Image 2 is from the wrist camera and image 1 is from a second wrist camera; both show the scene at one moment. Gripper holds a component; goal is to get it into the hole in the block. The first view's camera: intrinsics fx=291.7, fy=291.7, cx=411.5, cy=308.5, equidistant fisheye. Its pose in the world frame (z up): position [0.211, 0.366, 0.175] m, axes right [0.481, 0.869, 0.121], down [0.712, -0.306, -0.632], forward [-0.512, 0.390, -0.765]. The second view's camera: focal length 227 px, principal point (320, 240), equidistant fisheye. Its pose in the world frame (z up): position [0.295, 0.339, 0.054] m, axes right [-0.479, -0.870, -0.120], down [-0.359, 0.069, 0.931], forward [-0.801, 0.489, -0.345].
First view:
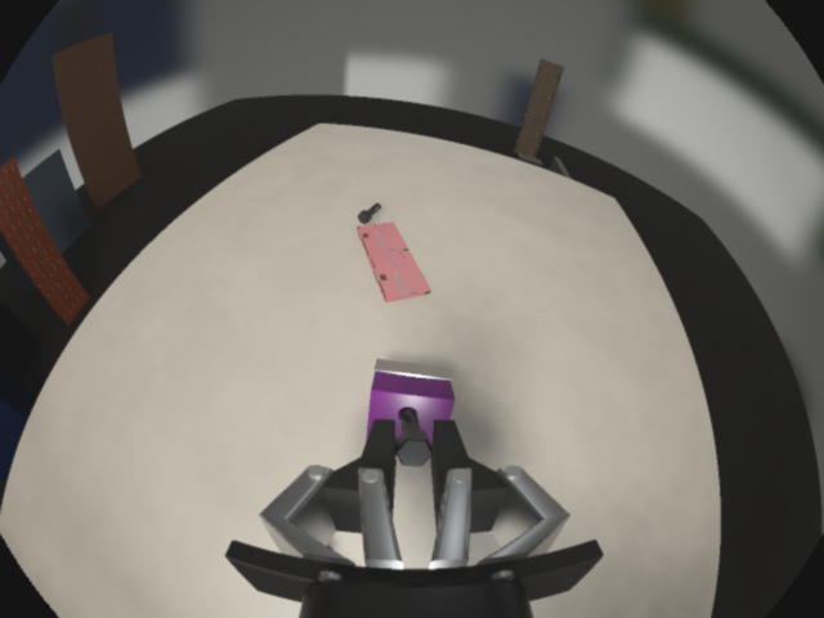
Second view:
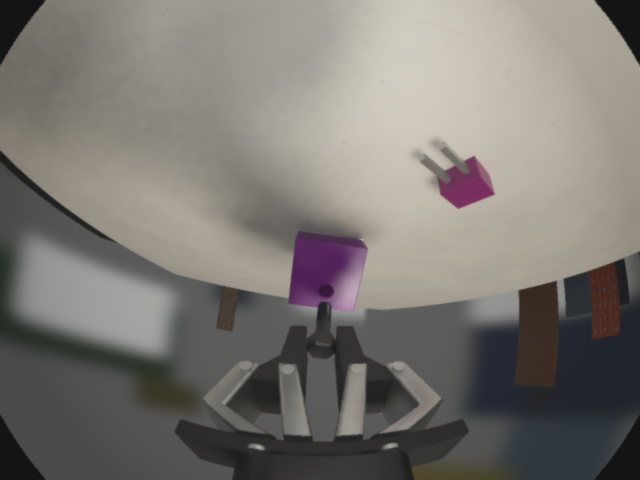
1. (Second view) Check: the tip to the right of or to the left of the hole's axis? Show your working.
Tip at (324, 306), hole at (325, 291)
Gap along the axis ≈ 8.3 mm
Pushed straight in, it lands at (324, 299)
Its miss has a component of 1.7 px to the left
Scale that way ≈ 1.67 px/mm
Offset = 1.7 / 1.67 = 1.0 mm
Answer: Left

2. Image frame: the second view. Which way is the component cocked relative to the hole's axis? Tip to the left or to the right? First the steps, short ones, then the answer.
Tip at (324, 306)
30 mm back along its center line: (321, 347)
If it were straight, that would be at (326, 339)
The difference has a component of 5.0 px to the left
At about 2.16 px/mm, that's 5.0 / 2.16 = 2.3 mm
Its tail end leans asin(2.3 / 30) = 4° that way, so its tip points to the right
Answer: Right

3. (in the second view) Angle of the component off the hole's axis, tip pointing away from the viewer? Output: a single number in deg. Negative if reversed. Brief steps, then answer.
If it were straight, the component would be seen about 31° from end-on
It's seen about 43° from end-on
Its tail end leans 43 - 31 = 12° away from the viewer, so its tip points toward the viewer
Answer: -12

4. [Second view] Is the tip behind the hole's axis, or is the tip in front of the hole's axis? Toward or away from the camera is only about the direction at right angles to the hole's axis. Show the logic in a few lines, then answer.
The second view: tip at (324, 306), hole at (325, 291)
The first view: tip at (409, 416), hole at (407, 414)
Let g be the gap along the axis, d the offset away from the second view's camera, and s the offset to the right in the second view
s ≈ -1.0 mm
In the second view it looks 8.2 mm out along the axis: 0.46 g + 0.89 d + 0.01 s = 8.2
In the first view it looks 0.9 mm out along the axis: 0.59 g - 0.8 d + 0.06 s = 0.9
Solving: g = 8.3 mm, d = 4.9 mm
Answer: Behind
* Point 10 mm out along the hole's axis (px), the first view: (407, 427)
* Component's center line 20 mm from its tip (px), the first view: (412, 437)
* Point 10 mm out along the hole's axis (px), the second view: (326, 300)
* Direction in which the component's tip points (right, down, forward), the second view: [0.07, -0.44, 0.90]
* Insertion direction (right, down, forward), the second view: [0.00, -0.25, 0.97]
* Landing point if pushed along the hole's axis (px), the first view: (409, 406)
